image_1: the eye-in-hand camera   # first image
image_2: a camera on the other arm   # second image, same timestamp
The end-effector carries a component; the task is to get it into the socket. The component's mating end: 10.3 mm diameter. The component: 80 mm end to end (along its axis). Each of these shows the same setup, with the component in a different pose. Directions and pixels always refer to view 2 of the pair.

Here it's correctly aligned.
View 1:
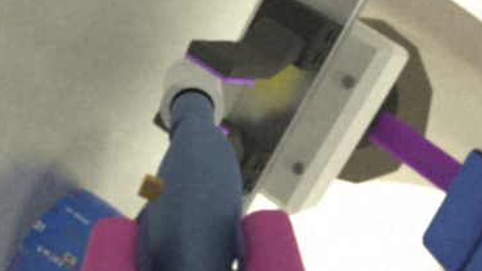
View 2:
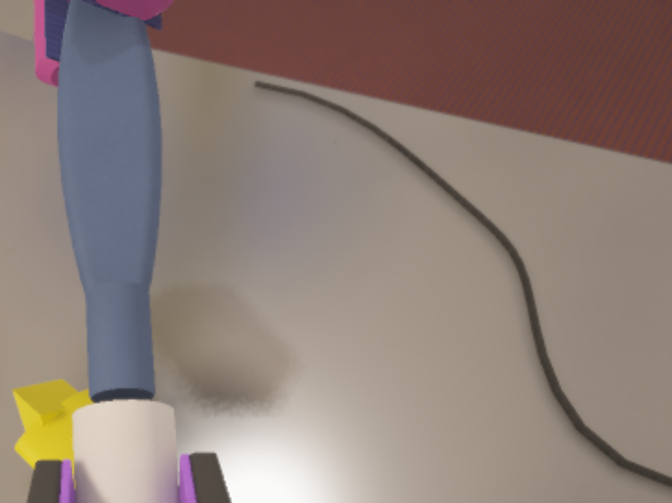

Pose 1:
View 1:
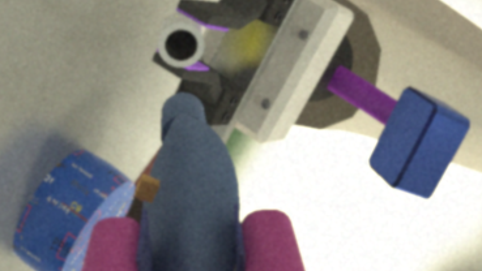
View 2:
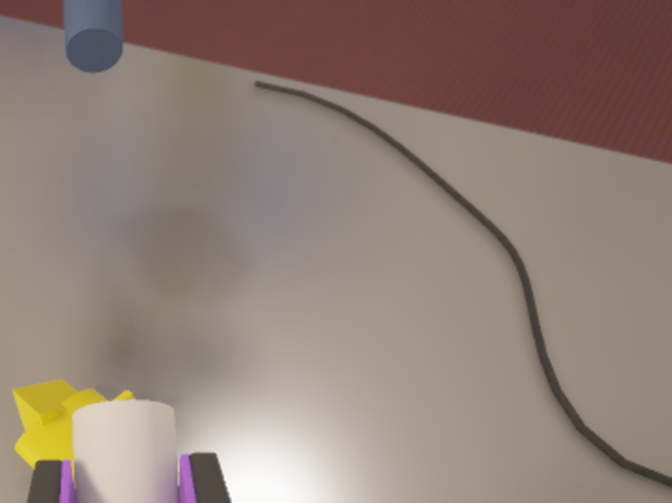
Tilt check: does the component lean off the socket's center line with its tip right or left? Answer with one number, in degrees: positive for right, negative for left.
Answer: 0

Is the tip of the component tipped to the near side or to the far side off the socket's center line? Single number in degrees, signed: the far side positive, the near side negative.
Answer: +1

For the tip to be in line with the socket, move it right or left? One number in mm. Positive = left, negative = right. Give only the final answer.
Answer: -2.0

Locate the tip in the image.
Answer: [94, 51]

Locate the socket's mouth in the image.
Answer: [123, 414]

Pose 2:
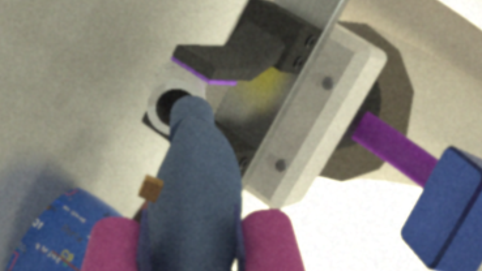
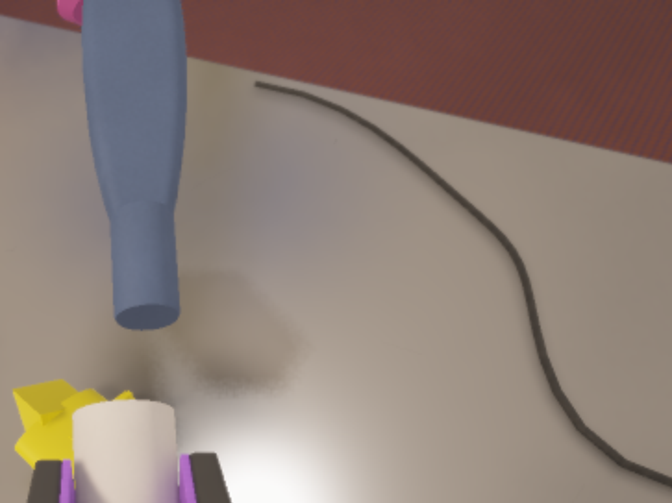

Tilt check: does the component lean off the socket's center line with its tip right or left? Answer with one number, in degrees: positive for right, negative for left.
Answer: 0

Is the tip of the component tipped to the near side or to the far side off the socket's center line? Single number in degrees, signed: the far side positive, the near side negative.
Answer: 0

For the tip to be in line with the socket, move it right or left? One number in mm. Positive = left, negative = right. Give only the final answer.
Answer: +4.5

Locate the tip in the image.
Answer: [147, 318]

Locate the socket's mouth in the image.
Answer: [123, 414]

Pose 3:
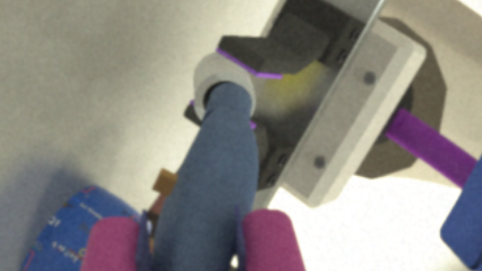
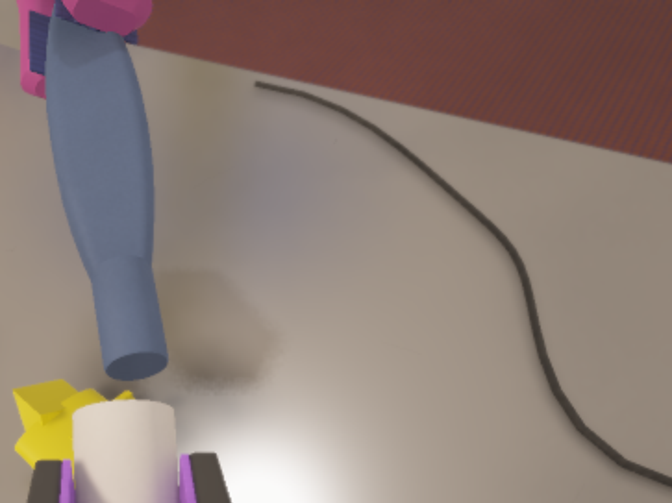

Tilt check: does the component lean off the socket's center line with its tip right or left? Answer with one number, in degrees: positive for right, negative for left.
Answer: +6

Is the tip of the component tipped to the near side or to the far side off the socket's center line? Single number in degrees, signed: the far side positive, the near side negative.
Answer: -6

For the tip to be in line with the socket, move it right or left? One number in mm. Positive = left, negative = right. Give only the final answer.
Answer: +2.5

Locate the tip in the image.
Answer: [136, 367]

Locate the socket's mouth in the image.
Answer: [123, 414]

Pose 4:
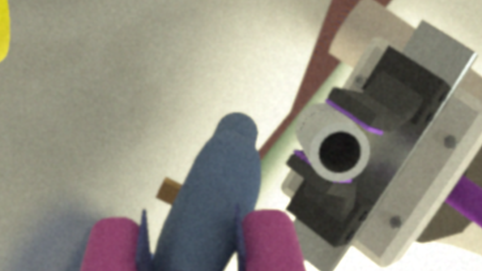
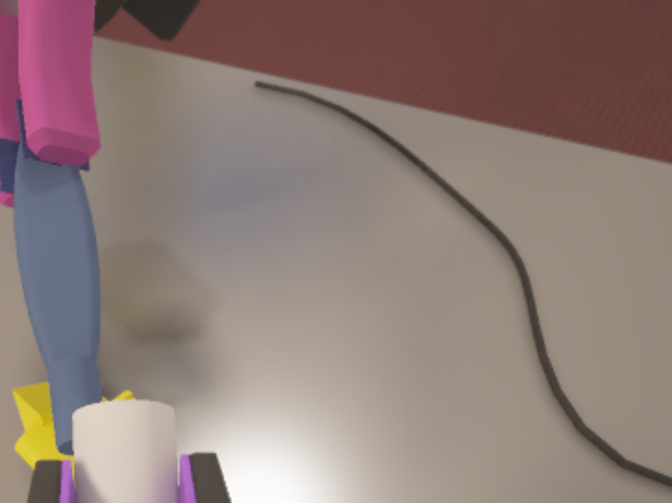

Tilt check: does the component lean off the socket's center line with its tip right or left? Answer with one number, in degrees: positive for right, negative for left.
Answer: +6

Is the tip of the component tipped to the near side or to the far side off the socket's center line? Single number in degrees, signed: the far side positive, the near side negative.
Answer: -8

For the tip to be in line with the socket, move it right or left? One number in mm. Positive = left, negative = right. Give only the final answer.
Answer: -7.1

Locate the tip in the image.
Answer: [83, 446]

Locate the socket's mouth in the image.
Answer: [123, 414]
